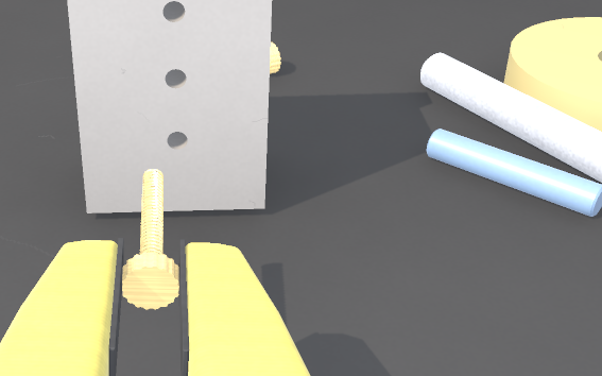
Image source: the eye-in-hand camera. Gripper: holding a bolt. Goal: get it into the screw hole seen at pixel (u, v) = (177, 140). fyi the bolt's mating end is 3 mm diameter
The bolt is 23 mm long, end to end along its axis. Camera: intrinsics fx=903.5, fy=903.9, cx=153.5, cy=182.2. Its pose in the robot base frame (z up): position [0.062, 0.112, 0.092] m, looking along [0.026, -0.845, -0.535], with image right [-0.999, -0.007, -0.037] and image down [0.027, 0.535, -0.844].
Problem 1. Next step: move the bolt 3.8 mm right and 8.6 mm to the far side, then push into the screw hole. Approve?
No. Swing the bolt's back end 5° to the near side, pivoting on its leading end. Then make that move, and push it straight in.
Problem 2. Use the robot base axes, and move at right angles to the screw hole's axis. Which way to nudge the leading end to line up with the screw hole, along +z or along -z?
-z
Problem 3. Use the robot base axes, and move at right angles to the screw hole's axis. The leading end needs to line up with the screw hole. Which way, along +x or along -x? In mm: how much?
-x, 3.6 mm
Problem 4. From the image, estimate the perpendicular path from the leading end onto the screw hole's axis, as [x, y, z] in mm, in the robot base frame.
[-3.6, 0.0, -8.7]
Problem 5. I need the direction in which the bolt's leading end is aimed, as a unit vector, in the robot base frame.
[-0.01, -1.00, 0.08]
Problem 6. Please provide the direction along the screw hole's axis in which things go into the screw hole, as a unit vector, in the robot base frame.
[0.00, -1.00, 0.00]
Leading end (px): [153, 176]
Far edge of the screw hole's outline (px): [177, 149]
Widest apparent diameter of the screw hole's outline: 20 px
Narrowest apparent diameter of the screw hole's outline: 18 px
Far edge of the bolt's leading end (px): [153, 184]
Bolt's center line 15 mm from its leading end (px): [151, 246]
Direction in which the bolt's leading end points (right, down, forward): [0.01, -0.60, 0.80]
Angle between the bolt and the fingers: 10°
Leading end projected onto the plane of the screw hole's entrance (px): [154, 95]
